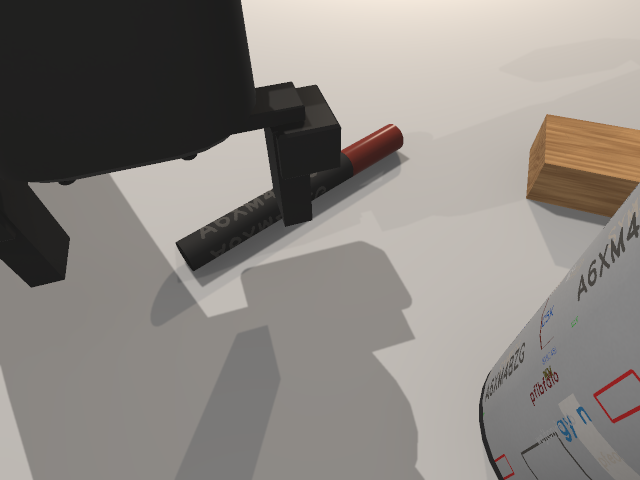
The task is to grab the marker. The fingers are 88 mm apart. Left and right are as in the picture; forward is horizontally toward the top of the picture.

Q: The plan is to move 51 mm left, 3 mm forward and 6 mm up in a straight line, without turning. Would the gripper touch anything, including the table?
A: No
